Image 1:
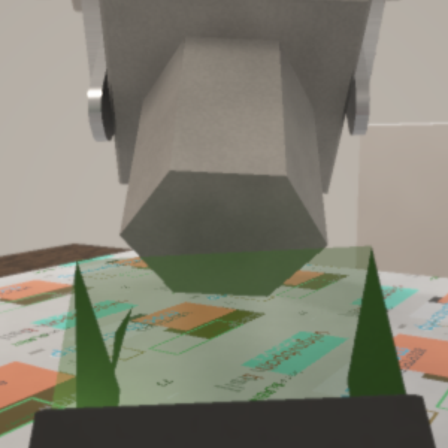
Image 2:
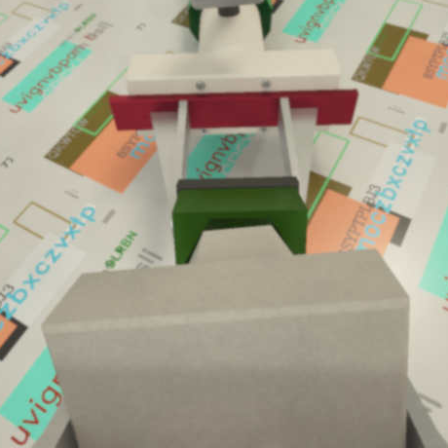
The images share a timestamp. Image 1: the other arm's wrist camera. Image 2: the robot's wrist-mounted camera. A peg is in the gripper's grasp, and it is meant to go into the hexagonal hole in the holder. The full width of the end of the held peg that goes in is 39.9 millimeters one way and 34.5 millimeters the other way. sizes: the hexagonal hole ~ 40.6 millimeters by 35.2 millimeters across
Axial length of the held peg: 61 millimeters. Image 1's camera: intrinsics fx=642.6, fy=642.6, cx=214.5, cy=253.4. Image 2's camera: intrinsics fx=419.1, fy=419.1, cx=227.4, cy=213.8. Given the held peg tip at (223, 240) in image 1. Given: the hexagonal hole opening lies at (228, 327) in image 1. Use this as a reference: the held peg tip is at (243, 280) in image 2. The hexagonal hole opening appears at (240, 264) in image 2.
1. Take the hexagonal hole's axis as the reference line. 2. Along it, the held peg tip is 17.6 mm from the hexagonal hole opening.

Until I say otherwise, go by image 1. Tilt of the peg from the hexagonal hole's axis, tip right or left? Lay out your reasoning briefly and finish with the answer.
Tip at (223, 240)
50 mm back along its center line: (229, 85)
If it were straight, that would be at (219, 88)
The difference has a component of 9.9 px right
At about 4.13 px/mm, that's 9.9 / 4.13 = 2.4 mm
Its rear end leans asin(2.4 / 50) = 3° that way, so its tip points left
Answer: Left
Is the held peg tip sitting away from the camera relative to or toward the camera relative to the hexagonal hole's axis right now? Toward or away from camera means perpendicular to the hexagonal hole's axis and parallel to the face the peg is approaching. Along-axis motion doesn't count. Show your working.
Image 1: tip at (223, 240), hexagonal hole at (228, 327)
Image 2: tip at (243, 280), hexagonal hole at (240, 264)
Let g be the gap along the axis, d the offset away from image 1's camera, and s the offset to the right in image 1
s ≈ -0.4 mm
In image 1 it looks 16.6 mm out along the axis: 0.82 g - 0.57 d = 16.6
In image 2 it looks 4.8 mm out along the axis: 0.46 g + 0.89 d - 0.02 s = 4.8
Solving: g = 17.6 mm, d = -3.7 mm
Answer: Toward
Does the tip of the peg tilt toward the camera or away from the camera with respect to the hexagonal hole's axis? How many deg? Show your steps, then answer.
Tip at (223, 240)
50 mm back along its center line: (229, 85)
If it were straight, that would be at (219, 88)
The difference has a component of 2.9 px toward the camera
At about 3.54 px/mm, that's 2.9 / 3.54 = 0.8 mm
Its rear end leans asin(0.8 / 50) = 1° that way, so its tip points away from the camera
Answer: Away, 1 degree
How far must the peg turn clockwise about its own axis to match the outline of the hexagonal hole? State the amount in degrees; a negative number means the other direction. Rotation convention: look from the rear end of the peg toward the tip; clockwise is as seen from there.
5
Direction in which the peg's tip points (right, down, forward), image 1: [-0.03, 0.76, -0.65]
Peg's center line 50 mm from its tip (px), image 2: (239, 404)
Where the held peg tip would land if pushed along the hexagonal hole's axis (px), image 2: (241, 255)
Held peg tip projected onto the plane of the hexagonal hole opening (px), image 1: (226, 315)
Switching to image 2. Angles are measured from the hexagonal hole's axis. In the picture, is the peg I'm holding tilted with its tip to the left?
No
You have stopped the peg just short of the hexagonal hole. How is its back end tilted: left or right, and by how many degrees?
Left, 3°
